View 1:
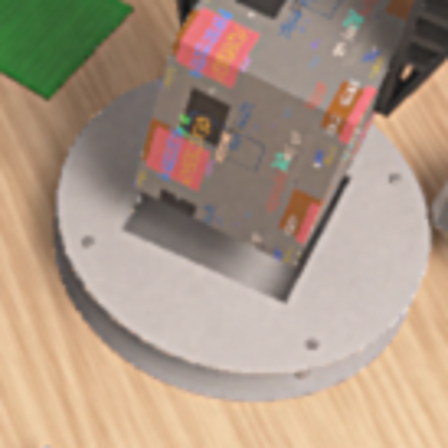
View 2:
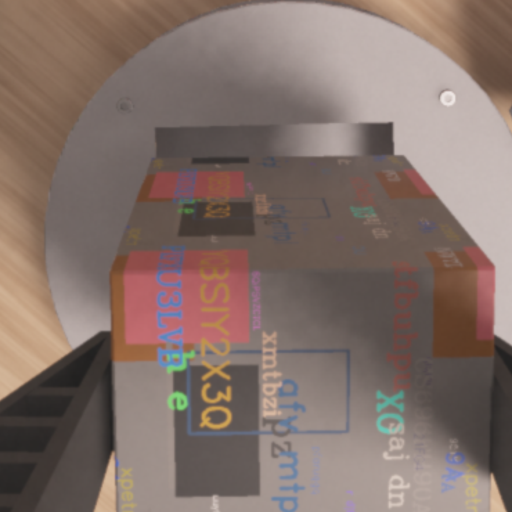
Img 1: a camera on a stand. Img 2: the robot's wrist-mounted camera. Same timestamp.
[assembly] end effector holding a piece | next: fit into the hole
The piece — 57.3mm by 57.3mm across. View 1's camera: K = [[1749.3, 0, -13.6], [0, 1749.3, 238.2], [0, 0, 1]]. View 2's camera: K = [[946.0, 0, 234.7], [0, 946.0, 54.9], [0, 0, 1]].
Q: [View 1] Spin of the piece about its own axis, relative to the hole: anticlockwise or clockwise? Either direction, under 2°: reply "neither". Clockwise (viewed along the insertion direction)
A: neither
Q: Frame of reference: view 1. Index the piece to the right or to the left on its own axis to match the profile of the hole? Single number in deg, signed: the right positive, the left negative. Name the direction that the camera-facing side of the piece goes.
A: 1
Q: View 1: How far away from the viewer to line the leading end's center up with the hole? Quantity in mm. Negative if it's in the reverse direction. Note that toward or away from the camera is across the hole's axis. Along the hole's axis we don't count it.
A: 1.6
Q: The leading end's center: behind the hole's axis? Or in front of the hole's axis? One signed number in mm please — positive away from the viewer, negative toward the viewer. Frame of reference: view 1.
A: -1.6
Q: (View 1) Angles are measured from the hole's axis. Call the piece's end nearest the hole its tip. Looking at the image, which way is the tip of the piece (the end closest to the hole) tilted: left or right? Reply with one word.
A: left
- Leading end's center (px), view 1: (248,166)
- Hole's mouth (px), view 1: (238,202)
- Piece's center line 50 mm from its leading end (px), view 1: (283,71)
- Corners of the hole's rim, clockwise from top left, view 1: (193,108), (352,176), (285,304), (120,229)
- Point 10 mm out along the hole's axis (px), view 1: (242,184)
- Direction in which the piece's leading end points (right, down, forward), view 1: [-0.09, 0.55, 0.83]
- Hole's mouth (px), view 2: (276,240)
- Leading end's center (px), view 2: (278,277)
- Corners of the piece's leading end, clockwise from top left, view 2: (152,157), (403,154), (401,394), (157,397)
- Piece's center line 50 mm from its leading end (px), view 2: (292,375)
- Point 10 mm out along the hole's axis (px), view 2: (276,253)
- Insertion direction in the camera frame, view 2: [0.05, -0.12, 0.99]
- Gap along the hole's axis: 22.5 mm
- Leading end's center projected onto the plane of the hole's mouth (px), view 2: (279,246)
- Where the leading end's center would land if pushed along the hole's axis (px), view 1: (237,206)
